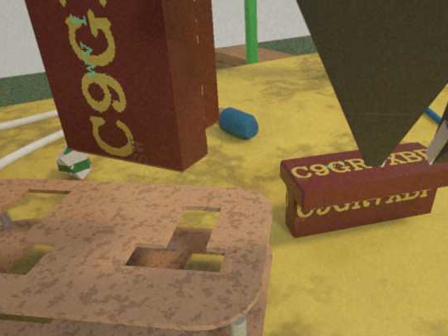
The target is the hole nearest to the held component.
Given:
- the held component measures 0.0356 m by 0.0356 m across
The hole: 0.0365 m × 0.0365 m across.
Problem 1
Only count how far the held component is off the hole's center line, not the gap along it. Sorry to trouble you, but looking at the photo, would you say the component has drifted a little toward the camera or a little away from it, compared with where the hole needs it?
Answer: toward
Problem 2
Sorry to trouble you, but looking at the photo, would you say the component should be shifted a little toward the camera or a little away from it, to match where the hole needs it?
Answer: away
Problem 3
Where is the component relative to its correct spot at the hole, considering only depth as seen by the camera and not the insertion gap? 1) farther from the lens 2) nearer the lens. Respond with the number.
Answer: 2
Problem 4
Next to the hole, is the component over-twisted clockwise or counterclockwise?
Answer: clockwise
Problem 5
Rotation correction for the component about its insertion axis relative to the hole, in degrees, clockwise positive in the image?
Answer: -17
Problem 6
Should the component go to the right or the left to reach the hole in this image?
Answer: The right
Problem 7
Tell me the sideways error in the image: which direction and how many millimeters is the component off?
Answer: Left, 2.6 mm
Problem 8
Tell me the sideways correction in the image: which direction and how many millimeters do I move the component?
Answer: Right, 2.6 mm
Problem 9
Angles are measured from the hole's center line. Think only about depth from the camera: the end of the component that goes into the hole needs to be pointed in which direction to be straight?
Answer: Away from the camera
